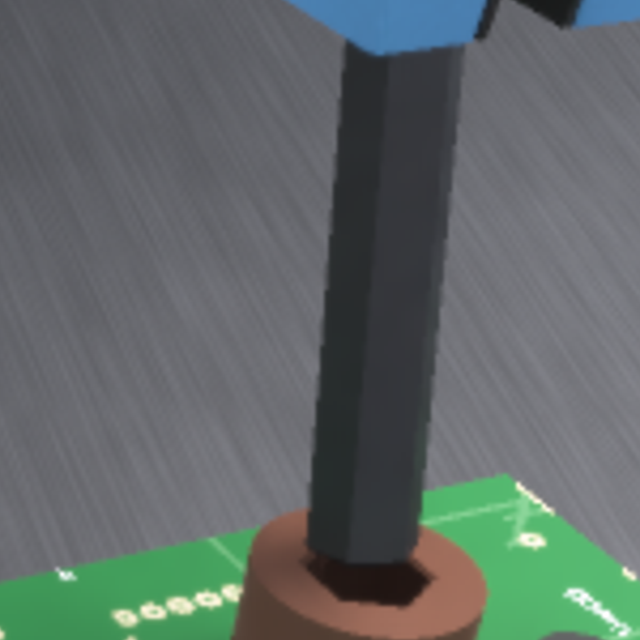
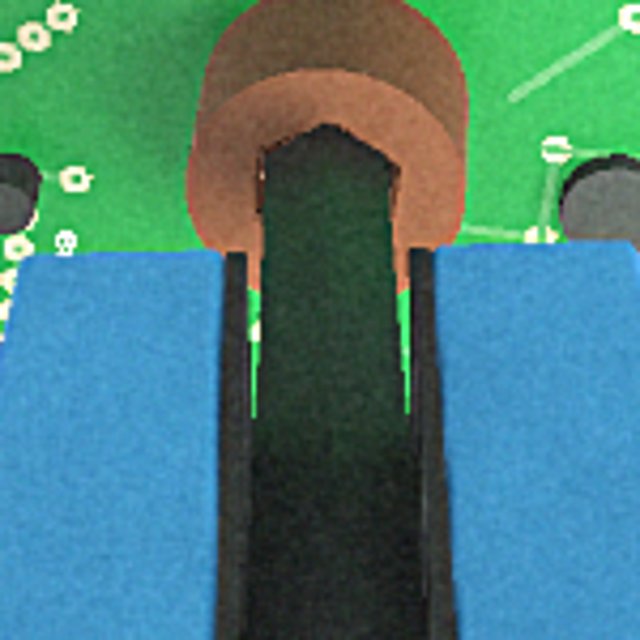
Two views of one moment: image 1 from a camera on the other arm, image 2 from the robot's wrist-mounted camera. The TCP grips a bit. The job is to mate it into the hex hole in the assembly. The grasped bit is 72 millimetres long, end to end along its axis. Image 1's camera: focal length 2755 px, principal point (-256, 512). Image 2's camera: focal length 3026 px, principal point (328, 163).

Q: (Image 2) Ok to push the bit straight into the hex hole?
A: No. Swing the bit's tail end 2.3° left and 13.5° farther from the camera, pivoting on its tip. Roll it 8.0° clockwise, as seen from its tail end. Move the bit 1.1 mm farther from the camera. Then guide it straight in.
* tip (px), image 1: (361, 551)
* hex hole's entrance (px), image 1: (368, 570)
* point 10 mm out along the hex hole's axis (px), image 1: (397, 446)
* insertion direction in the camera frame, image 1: [-0.08, 0.84, 0.54]
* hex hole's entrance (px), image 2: (325, 192)
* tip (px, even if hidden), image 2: (326, 185)
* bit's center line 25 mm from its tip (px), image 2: (329, 343)
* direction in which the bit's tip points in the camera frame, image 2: [-0.01, -0.31, 0.95]
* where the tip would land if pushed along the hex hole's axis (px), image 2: (327, 176)
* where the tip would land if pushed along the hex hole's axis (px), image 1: (358, 562)
